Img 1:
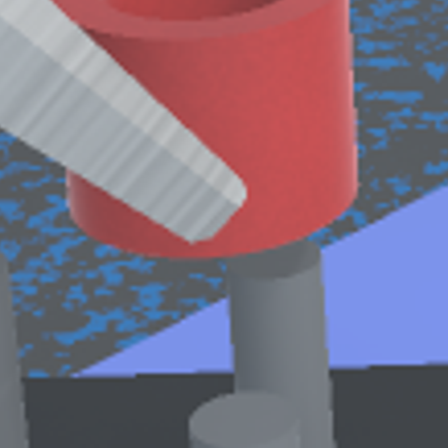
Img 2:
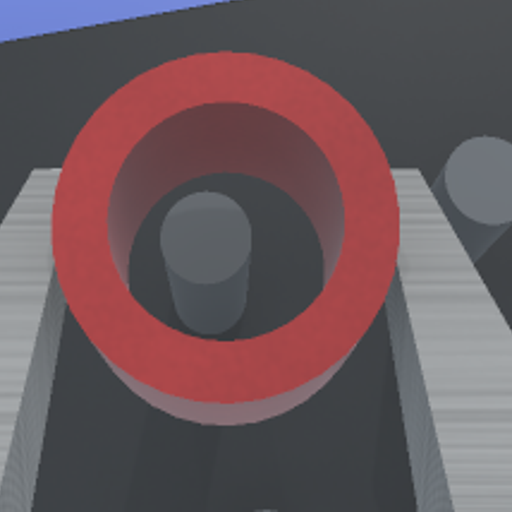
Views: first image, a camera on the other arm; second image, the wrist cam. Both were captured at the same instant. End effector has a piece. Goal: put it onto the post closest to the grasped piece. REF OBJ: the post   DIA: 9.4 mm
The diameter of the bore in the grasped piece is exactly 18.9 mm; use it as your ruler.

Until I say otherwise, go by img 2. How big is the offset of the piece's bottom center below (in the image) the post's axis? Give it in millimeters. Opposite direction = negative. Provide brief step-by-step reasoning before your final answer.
Bottom at (226, 269), post at (206, 237)
Gap along the axis ≈ 7.5 mm
Pushed straight on, it lands at (226, 283)
Its miss has a component of 46.4 px down in the image
Scale that way ≈ 10.0 px/mm
Offset = 46.4 / 10.0 = 4.6 mm
So: 4.6

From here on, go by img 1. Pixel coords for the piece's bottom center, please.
(215, 193)

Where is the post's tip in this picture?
(273, 256)

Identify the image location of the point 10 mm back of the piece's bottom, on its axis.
(207, 98)

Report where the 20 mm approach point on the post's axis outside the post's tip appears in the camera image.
(259, 67)

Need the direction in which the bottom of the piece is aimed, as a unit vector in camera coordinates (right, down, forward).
[0.01, 0.93, 0.37]

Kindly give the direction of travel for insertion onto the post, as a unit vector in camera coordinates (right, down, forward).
[0.01, 0.93, 0.37]

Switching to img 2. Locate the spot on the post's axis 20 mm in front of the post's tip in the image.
(202, 188)

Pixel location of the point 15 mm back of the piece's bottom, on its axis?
(226, 235)

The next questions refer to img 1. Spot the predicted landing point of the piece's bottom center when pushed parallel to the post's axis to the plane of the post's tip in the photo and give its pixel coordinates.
(220, 264)

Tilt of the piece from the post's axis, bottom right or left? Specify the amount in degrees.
0°
